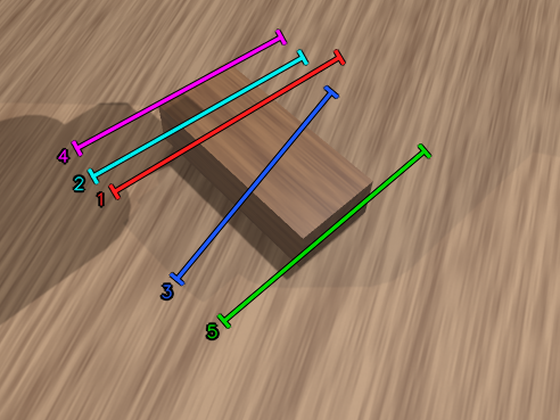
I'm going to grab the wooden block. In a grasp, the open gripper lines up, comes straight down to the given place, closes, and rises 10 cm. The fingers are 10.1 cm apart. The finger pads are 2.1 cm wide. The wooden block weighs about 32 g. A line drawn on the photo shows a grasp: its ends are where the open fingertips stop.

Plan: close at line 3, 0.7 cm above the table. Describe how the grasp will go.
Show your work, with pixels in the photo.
Open fingertips: (176, 279) and (331, 92)
Way in: clear.
The fingers overlap it by 1.3 cm from their tips.
Width at the pads: 3.8 cm
Once gripped, the pads press on it head-on.
Weight: about 32 g
Center of mass: (261, 158), 0.4 cm horizontally from the middle of where it's gripped
The pads can hold that.
Answer: It's held firmly, and lifts cleanly.
